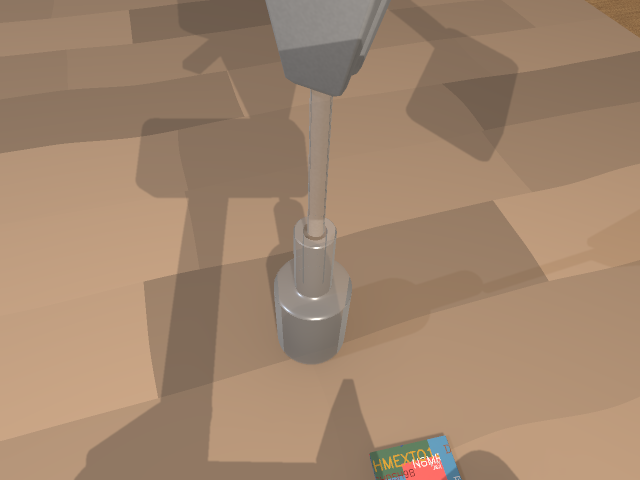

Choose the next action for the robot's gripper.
Move the held tube 0.6 cm away from the viewer. Then guide it straight in.
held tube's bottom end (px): (315, 230)
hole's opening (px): (315, 230)
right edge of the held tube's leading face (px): (324, 231)
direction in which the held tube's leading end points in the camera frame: [-0.03, 0.62, 0.78]
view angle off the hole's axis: 39.7 deg
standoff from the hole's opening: 0.7 cm
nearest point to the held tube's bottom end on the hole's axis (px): (315, 216)
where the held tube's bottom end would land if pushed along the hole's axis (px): (315, 244)
